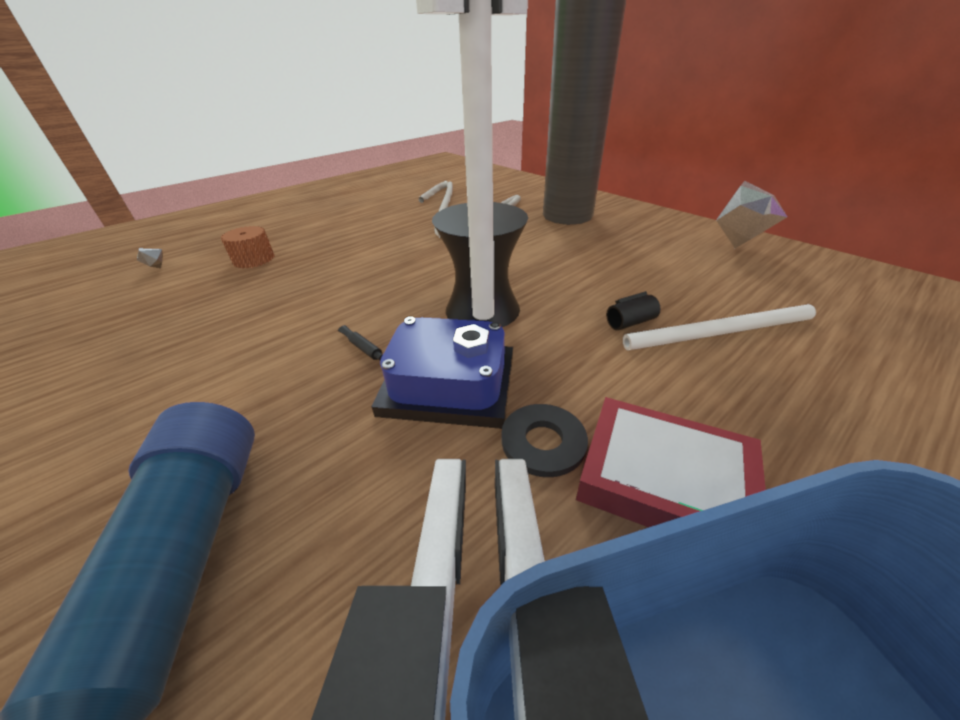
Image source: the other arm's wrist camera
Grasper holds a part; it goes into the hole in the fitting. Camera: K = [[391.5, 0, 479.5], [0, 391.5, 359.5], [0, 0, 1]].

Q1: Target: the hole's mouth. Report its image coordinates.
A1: (471, 335)
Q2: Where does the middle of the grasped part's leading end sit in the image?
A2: (483, 313)
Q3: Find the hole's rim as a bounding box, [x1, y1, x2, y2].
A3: [461, 329, 481, 341]
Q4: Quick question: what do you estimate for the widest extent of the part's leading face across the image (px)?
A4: 21 px
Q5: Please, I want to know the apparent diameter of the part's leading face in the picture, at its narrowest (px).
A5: 11 px
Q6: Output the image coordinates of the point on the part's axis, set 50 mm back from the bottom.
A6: (480, 197)
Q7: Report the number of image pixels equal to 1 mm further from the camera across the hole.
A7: 1.2
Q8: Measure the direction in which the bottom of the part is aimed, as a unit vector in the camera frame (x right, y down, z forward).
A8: [0.03, 0.77, 0.64]
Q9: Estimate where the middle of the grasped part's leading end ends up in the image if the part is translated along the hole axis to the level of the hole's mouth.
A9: (484, 342)
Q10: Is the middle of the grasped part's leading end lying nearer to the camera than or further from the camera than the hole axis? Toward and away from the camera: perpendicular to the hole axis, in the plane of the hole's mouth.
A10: nearer
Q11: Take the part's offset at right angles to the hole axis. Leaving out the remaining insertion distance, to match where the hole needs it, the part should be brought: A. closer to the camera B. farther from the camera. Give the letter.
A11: B
